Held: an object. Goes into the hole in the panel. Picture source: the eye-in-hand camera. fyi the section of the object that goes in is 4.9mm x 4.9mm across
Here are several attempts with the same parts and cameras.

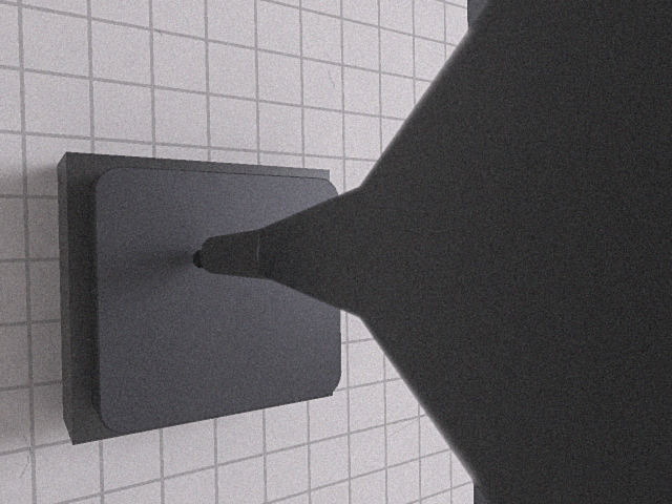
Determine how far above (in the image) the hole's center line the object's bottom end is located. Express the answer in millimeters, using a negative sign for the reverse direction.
1

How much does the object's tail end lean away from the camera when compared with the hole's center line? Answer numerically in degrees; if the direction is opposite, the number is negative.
-2.5
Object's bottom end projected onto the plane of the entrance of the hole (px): (201, 255)

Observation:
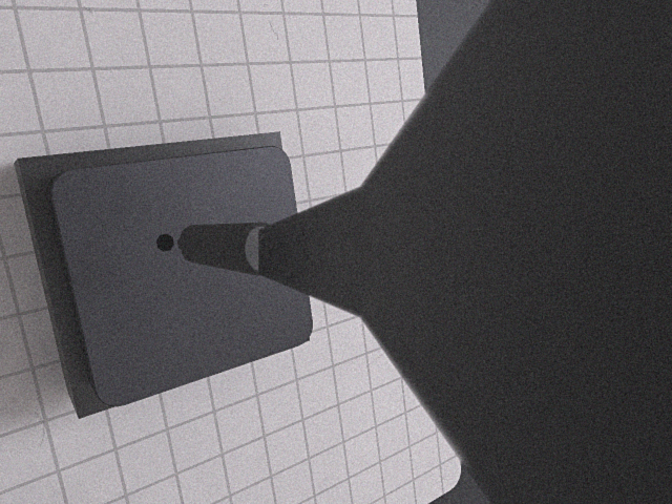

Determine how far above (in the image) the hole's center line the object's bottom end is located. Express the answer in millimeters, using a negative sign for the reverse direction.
1

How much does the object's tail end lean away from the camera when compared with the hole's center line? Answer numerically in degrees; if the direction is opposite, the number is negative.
0.0
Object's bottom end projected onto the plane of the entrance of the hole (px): (163, 237)

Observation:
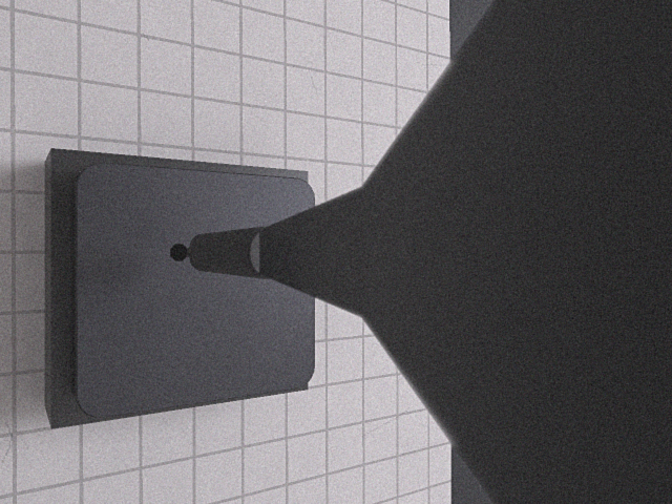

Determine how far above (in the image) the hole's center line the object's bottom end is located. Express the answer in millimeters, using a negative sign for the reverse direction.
0

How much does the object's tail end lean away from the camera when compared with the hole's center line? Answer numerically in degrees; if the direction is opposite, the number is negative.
0.0
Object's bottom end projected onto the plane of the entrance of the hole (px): (179, 252)

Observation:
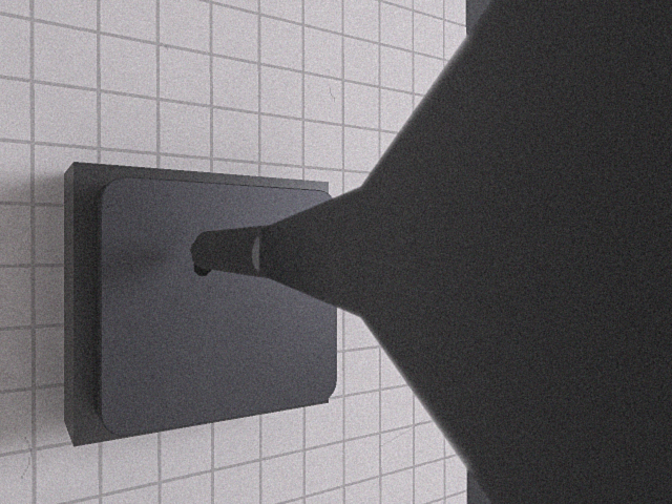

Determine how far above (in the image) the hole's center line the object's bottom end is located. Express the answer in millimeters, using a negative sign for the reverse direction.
5

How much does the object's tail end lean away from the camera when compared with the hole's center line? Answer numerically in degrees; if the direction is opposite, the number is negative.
-0.6
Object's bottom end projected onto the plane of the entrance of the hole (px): (188, 249)

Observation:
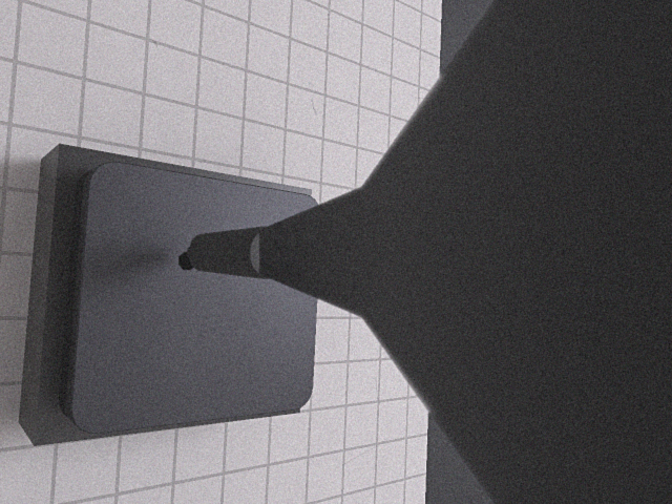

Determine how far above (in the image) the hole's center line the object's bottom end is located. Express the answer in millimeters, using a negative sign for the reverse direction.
2

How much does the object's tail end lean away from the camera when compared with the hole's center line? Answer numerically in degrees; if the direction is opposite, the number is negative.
-6.1
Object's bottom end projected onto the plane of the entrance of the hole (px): (184, 253)
